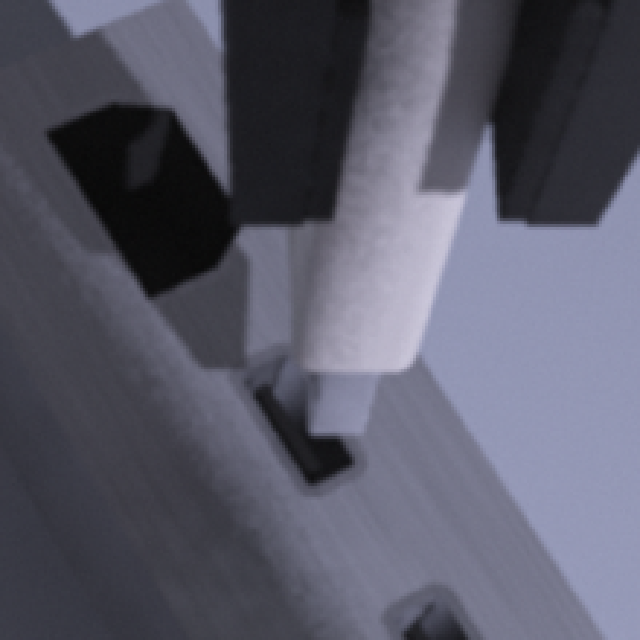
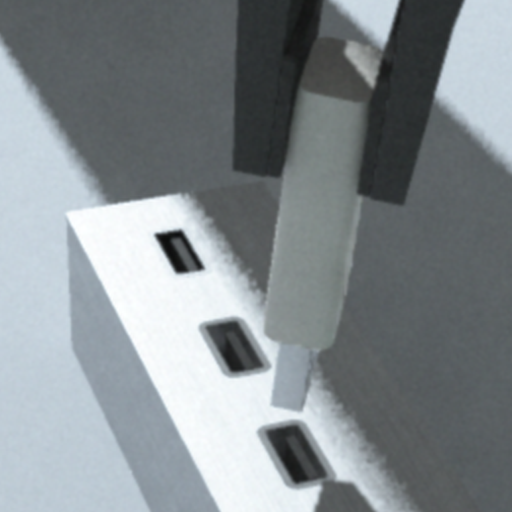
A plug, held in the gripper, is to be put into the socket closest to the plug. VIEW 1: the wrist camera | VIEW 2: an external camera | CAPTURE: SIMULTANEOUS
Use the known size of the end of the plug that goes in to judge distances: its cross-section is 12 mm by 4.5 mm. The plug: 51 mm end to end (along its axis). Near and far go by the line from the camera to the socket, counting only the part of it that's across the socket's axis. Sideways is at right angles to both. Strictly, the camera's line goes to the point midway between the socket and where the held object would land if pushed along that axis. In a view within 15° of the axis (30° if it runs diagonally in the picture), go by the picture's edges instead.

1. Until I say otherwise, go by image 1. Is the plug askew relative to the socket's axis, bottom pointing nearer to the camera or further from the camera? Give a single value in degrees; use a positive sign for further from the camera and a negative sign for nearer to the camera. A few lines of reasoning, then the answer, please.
If it were straight, the plug would be seen about 29° from end-on
It's seen about 30° from end-on
Its upper end leans 30 - 29 = 1° further from the camera, so its bottom points nearer to the camera
Final answer: -1
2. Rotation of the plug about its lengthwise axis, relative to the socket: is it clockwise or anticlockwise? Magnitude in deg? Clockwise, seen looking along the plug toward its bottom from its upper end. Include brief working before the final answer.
Across its bottom, its midline runs from (306, 372) to (359, 372)
Matched to the socket, that would run from (310, 384) to (355, 360)
So it's rolled about 30° clockwise
Final answer: 30° clockwise
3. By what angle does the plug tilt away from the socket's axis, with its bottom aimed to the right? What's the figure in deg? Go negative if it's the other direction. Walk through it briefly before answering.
Bottom at (333, 372)
30 mm back along its center line: (383, 144)
If it were straight, that would be at (430, 165)
The difference has a component of 51.4 px to the left
At about 15.11 px/mm, that's 51.4 / 15.11 = 3.4 mm
Its upper end leans asin(3.4 / 30) = 7° that way, so its bottom points to the right
Final answer: 7
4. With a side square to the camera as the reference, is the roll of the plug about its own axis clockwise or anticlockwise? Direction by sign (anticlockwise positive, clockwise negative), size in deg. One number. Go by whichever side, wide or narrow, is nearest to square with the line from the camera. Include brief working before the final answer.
Across its bottom, its midline runs from (306, 372) to (359, 372)
Square to the camera, that would run from (307, 367) to (359, 377)
So it's rolled about 13° anticlockwise
Final answer: 13
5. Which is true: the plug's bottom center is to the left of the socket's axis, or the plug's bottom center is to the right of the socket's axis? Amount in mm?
1.1 mm right
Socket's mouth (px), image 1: (297, 419)
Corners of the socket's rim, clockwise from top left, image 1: (238, 375), (286, 351), (357, 464), (309, 489)
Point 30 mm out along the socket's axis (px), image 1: (376, 244)
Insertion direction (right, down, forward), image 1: [-0.10, 0.27, 0.96]
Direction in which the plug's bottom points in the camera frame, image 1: [0.00, 0.32, 0.95]
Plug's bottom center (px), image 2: (293, 382)
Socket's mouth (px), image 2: (296, 453)
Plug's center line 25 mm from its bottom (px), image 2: (316, 237)
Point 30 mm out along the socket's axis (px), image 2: (301, 275)
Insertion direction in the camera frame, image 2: [-0.07, 0.82, 0.57]
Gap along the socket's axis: 11.5 mm
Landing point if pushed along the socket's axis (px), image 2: (291, 448)
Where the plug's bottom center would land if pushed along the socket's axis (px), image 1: (306, 429)
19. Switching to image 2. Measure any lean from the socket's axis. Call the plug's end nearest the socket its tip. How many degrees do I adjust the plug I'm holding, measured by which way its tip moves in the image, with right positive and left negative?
5°
